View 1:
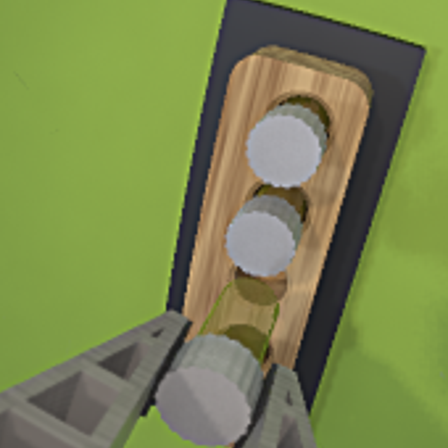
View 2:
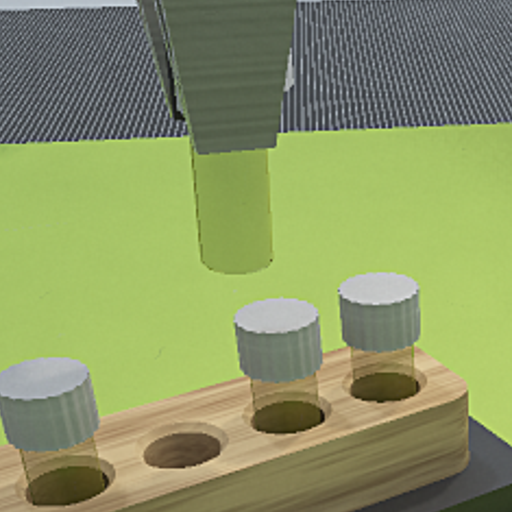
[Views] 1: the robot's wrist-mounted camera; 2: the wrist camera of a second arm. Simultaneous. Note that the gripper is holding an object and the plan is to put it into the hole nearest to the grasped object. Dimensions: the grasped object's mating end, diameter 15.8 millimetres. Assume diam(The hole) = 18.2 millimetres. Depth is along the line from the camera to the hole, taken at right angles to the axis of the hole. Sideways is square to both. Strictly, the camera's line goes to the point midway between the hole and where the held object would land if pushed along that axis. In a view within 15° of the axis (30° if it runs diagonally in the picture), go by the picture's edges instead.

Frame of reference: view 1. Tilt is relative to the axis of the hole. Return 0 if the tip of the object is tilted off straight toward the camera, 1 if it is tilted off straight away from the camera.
1
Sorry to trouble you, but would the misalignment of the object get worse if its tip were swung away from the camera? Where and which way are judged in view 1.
Yes
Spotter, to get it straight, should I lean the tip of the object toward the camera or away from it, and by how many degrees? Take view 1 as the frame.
Toward the camera, 3°
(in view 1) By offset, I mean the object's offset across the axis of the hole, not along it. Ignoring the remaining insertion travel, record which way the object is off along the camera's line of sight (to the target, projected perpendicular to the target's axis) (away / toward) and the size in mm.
Toward, 18.7 mm
